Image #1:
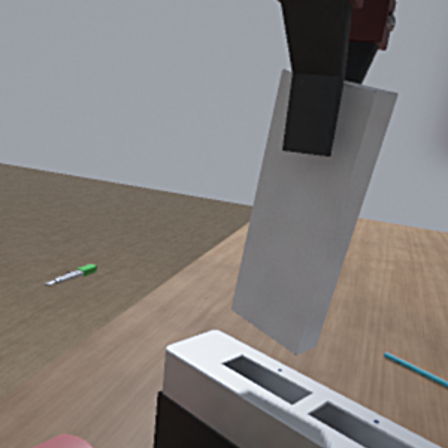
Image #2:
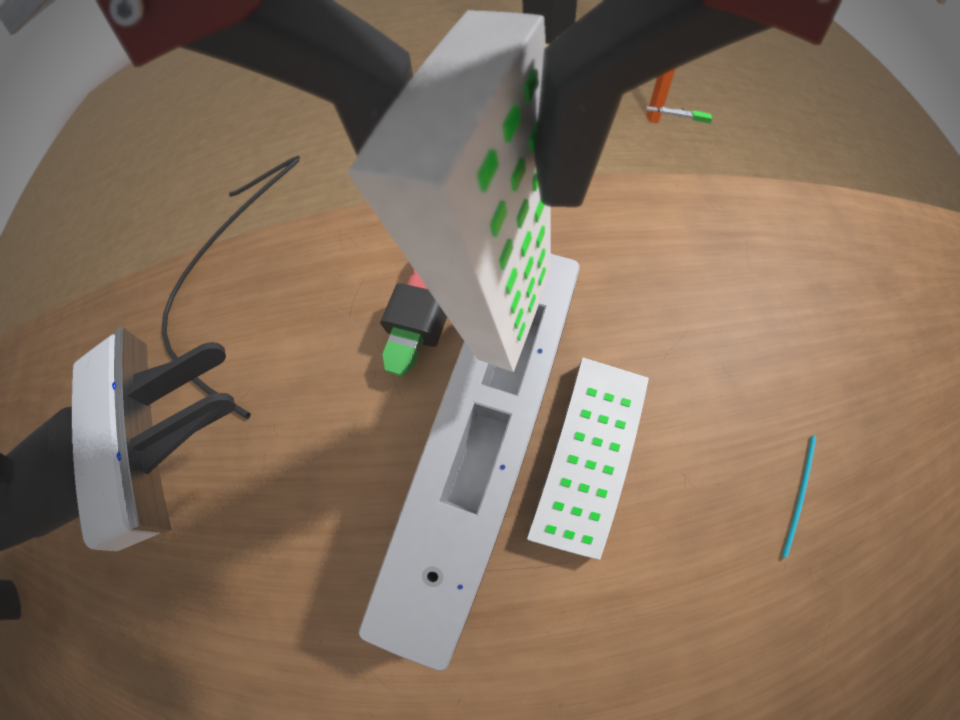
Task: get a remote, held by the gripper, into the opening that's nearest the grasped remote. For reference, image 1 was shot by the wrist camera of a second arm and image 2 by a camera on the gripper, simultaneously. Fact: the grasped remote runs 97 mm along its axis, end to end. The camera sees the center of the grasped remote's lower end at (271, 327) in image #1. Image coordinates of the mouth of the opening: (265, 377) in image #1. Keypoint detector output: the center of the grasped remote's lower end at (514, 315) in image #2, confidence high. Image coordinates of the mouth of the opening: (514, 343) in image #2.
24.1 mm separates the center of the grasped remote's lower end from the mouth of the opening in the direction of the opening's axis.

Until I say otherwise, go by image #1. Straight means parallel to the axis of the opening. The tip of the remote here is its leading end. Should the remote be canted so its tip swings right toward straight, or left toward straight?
Right

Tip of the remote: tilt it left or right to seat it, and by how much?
Right by 5°

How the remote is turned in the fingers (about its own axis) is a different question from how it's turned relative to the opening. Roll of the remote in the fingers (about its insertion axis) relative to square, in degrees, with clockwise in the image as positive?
22°

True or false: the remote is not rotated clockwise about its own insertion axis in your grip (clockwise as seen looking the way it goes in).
False

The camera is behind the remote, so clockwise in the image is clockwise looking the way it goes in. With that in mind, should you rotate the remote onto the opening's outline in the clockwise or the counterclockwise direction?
Rotate it in the counterclockwise direction.

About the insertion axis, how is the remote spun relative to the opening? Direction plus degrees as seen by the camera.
CW 3°

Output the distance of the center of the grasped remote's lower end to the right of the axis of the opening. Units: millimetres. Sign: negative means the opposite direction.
-0.8

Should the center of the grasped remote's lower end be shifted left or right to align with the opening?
right

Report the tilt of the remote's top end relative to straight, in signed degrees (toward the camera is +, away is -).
+7°

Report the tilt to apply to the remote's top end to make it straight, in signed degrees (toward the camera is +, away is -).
-7°

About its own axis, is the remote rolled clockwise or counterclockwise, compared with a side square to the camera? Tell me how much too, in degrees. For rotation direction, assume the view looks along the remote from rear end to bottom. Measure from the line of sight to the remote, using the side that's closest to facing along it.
clockwise, 35°

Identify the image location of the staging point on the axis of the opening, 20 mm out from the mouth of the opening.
(272, 336)

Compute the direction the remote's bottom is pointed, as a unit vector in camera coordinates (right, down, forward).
[-0.16, 0.87, 0.47]

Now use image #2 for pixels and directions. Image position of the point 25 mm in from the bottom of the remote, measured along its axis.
(508, 286)

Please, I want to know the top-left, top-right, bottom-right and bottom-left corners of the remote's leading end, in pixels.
(515, 263), (550, 273), (513, 372), (477, 359)

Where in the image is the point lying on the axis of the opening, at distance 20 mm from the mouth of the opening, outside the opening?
(515, 322)

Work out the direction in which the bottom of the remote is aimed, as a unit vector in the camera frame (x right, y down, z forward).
[0.15, 0.23, 0.96]

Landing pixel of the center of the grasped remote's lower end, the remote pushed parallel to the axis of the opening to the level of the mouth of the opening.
(513, 341)

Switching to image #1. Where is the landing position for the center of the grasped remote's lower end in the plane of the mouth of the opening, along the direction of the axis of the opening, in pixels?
(263, 377)

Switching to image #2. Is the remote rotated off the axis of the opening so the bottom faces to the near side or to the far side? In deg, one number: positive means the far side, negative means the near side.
7

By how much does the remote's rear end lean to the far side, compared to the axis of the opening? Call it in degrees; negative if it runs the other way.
-7
